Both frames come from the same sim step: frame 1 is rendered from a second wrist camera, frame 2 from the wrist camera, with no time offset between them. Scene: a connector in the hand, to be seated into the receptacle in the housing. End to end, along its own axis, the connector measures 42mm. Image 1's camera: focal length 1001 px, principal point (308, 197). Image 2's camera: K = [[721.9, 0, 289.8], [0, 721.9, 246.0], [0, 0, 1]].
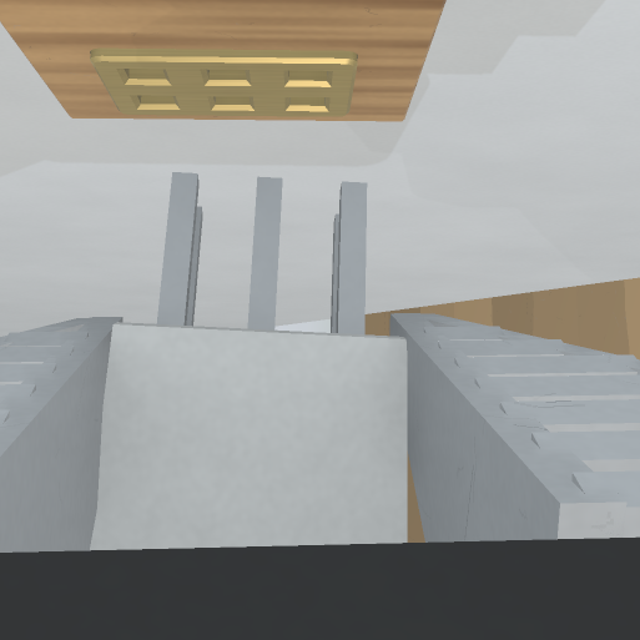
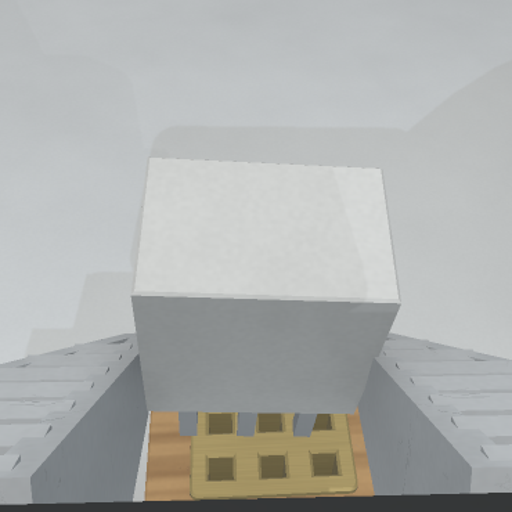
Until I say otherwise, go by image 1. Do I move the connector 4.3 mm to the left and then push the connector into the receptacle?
No. Swing the connector's rear end 2 degrees to the right and 11 degrees further from the camera, pivoting on its tip. Twist it 2 degrees anticlockwise, as seen from its rear end. Then make that move, and push it straight in.
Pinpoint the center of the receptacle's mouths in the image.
(229, 91)
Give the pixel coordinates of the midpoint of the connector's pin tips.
(269, 199)
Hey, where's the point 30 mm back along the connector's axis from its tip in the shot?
(250, 514)
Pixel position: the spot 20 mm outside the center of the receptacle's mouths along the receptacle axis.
(223, 286)
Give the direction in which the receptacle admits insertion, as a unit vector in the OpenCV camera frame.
[0.01, -0.97, 0.22]
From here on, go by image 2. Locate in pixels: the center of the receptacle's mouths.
(271, 441)
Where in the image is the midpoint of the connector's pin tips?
(245, 401)
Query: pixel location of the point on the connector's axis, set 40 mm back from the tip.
(266, 237)
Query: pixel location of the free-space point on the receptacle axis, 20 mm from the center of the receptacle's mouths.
(277, 362)
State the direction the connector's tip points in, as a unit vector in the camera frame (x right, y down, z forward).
[-0.10, 0.59, 0.80]
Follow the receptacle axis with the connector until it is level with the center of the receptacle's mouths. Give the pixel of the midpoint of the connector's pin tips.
(244, 443)
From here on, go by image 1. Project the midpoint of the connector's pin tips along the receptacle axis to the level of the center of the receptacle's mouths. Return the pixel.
(270, 91)
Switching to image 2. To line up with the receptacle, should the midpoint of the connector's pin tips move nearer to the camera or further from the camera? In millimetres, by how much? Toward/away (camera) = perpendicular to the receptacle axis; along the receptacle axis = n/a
Further, 0.6 mm
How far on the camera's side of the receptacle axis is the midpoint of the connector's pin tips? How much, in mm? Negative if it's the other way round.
0.6
